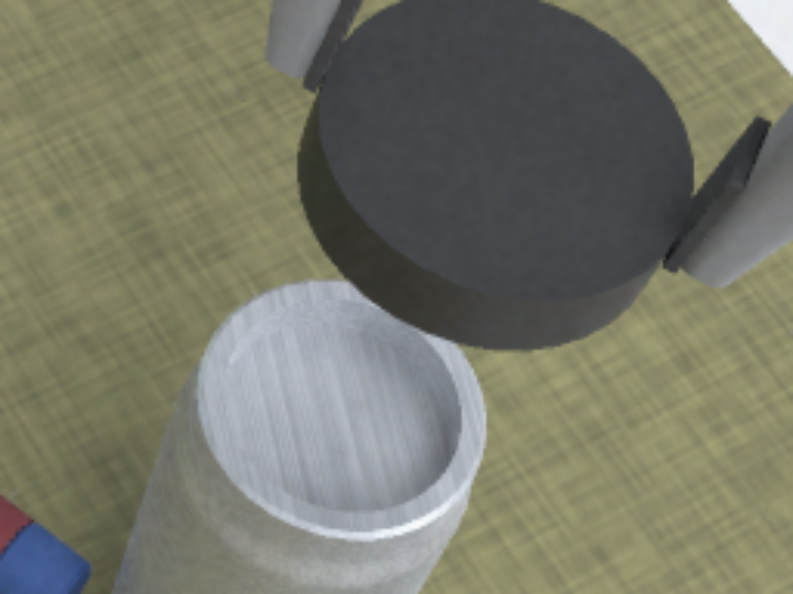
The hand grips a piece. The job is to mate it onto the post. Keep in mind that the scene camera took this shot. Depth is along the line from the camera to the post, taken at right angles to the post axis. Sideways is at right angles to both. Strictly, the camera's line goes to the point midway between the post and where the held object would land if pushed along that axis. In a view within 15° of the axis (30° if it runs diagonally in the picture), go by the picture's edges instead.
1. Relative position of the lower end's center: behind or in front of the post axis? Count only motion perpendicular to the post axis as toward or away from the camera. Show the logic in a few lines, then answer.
Lower end at x=478, y=192, post at x=342, y=402
Gap along the axis ≈ 60.5 mm
Pushed straight on, it lands at x=377, y=398
Its miss has a component of 19.0 px away from the viewer
Scale that way ≈ 5.56 px/mm
Offset = 19.0 / 5.56 = 3.4 mm
Answer: Behind
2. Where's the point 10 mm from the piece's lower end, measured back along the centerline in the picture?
x=499, y=150
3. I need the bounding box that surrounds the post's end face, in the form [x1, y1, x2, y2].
[204, 281, 481, 531]
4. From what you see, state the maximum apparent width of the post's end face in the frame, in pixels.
285 px
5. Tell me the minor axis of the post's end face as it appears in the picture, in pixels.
240 px
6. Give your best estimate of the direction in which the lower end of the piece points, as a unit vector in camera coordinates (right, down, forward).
[-0.08, 0.56, 0.82]
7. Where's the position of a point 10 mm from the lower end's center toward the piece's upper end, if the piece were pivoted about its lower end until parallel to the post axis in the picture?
x=497, y=152
